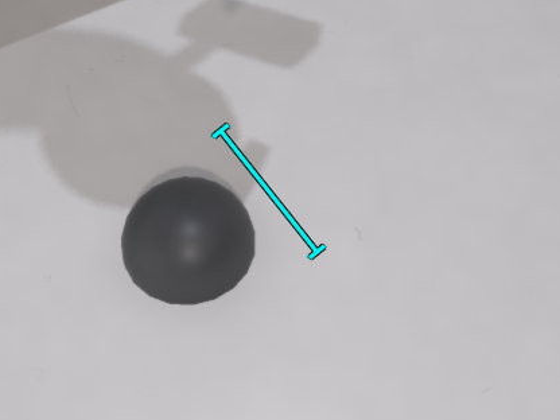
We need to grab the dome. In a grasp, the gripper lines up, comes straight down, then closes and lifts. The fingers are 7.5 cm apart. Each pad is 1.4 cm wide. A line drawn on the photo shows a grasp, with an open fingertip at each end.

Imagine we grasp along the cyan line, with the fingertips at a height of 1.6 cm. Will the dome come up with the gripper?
No.
